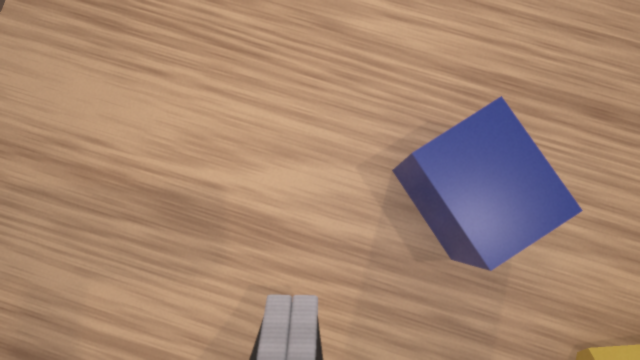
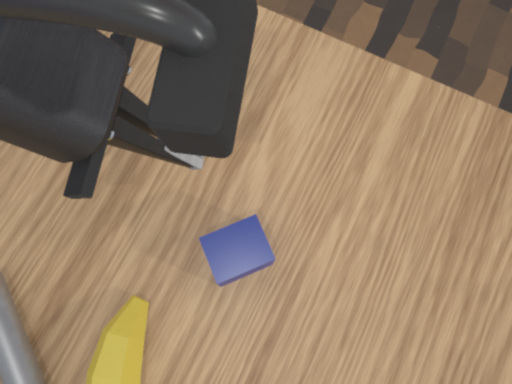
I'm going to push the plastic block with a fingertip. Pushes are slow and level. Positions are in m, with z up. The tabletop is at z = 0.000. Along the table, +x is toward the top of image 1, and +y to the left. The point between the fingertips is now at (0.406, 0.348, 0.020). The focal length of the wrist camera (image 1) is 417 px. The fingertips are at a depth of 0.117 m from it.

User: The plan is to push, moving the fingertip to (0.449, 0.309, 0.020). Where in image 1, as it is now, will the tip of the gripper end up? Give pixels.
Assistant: (430, 154)

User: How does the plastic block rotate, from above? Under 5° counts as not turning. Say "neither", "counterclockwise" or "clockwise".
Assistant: clockwise
